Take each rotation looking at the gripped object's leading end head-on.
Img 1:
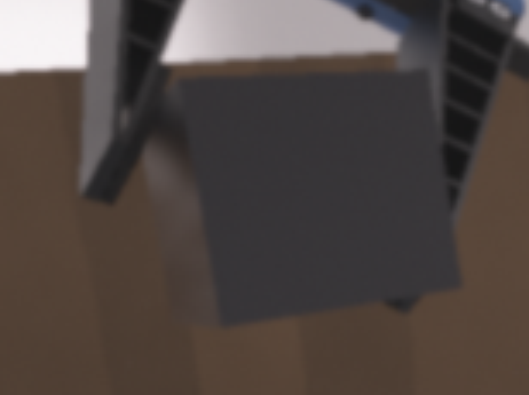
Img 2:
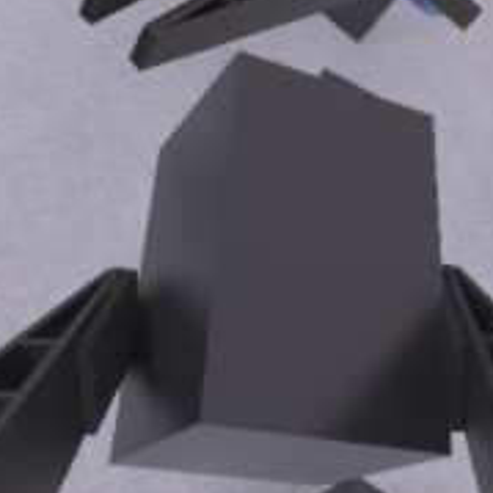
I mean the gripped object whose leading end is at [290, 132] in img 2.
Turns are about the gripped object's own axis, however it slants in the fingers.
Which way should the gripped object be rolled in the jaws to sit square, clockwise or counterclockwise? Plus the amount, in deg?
Clockwise, 29.8°
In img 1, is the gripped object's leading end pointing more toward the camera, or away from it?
Toward
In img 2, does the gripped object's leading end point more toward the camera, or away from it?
Away
